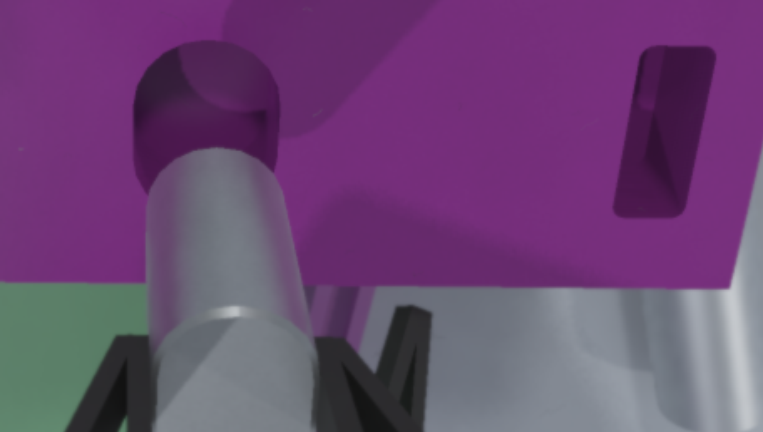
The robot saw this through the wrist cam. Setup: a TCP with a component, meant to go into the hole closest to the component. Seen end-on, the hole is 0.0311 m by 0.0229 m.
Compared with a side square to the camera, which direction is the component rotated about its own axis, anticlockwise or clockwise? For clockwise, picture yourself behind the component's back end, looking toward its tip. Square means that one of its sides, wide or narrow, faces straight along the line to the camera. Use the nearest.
clockwise
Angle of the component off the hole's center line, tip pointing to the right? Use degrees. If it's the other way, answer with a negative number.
0.0
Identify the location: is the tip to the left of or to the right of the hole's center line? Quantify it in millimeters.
left, 0.5 mm
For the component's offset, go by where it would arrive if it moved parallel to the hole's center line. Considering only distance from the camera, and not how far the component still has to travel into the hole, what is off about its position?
It is too far from the camera
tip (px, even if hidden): (213, 232)
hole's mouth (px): (205, 132)
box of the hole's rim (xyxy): [132, 40, 279, 217]
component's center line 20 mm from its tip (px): (222, 309)
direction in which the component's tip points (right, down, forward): [0.04, -0.43, 0.90]
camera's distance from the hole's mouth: 21.8 cm
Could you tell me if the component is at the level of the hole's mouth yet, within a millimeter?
no
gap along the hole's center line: 27.1 mm
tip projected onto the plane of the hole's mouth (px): (204, 148)
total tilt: 0.0°
